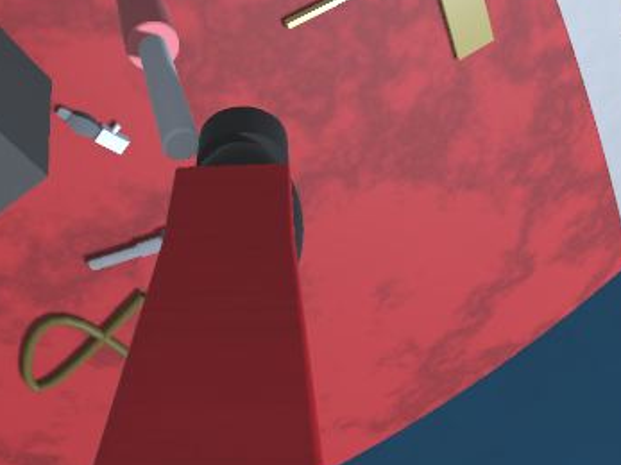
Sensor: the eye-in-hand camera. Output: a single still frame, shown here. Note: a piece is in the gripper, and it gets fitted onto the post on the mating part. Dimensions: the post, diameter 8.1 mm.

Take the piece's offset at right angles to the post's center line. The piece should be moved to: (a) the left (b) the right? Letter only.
a

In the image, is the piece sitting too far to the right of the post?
Yes

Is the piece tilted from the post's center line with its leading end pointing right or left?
Right

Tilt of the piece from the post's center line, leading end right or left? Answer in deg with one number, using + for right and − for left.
16.5

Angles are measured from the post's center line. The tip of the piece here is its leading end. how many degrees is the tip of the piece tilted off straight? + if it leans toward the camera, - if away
+3.4°

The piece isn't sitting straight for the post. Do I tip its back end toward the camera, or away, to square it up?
Toward
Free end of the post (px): [181, 146]
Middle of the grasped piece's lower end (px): [243, 140]
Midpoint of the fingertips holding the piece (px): [239, 231]
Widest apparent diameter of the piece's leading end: 88 px
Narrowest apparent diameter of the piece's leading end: 66 px
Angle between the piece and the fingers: 0.0°
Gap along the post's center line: 0.003 m
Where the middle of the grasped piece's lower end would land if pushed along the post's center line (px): [240, 133]
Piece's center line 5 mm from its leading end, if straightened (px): [249, 153]
